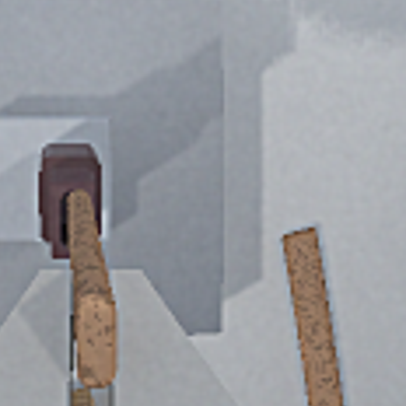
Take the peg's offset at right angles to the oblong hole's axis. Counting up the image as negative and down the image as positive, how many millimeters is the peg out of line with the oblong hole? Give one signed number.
-2 mm
